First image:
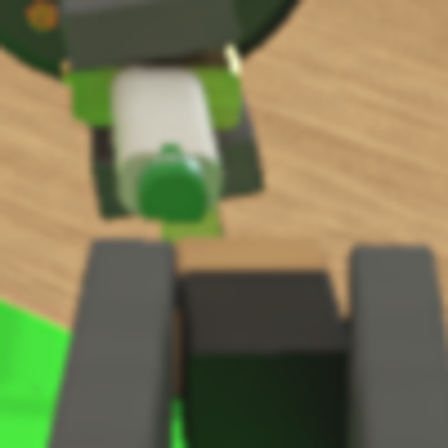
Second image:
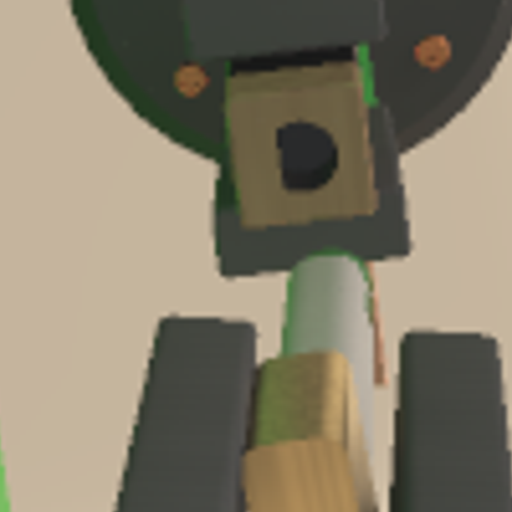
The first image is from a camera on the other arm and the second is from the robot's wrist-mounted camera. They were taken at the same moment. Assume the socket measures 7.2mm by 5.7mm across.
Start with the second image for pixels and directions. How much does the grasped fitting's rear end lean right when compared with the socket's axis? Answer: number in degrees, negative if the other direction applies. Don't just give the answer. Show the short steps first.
Tip at [332, 283]
30 mm back along its center line: [324, 420]
If it were straight, that would be at [342, 418]
The difference has a component of 17.8 px left
At about 12.88 px/mm, that's 17.8 / 12.88 = 1.4 mm
Its rear end leans asin(1.4 / 30) = 3° that way, so its tip points right
Answer: -3
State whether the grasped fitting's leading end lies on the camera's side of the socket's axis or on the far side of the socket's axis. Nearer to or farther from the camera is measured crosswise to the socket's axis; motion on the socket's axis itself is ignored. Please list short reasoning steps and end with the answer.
The second image: tip at [332, 283], socket at [301, 157]
The first image: tip at [173, 204], socket at [246, 304]
Let g be the gap along the axis, d the offset away from the second image's camera, and s the offset to the right in the second image
s ≈ 2.2 mm
In the second image it looks 11.3 mm out along the axis: 0.3 g + 0.95 d - 0.01 s = 11.3
In the first image it looks 11.0 mm out along the axis: 0.41 g + 0.12 d + 0.91 s = 11.0
Solving: g = 20.3 mm, d = 5.5 mm
Answer: Far side
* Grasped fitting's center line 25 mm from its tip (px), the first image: [162, 133]
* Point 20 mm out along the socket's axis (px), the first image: [230, 223]
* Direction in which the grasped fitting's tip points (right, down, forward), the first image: [0.13, 0.34, -0.93]
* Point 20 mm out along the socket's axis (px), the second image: [304, 225]
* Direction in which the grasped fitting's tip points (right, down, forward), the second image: [-0.05, -0.38, 0.92]
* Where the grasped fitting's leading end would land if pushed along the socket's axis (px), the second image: [327, 209]
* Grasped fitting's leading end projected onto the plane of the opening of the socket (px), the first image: [184, 287]
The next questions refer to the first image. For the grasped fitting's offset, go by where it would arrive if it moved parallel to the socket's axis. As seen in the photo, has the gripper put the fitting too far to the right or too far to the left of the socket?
It has put it too far to the left.
